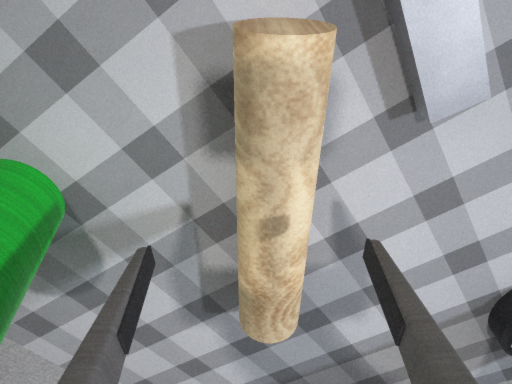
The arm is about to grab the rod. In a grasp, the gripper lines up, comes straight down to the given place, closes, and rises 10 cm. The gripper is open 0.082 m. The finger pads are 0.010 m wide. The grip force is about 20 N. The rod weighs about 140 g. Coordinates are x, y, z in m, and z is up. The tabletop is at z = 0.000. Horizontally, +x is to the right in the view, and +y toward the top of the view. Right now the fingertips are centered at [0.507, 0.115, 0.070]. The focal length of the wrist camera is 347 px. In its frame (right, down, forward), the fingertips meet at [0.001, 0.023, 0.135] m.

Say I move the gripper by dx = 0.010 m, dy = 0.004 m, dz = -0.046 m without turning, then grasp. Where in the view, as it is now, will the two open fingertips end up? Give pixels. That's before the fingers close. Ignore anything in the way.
[193, 180] and [360, 175]

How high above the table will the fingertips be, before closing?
0.023 m

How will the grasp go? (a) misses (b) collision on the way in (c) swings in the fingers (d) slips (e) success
e
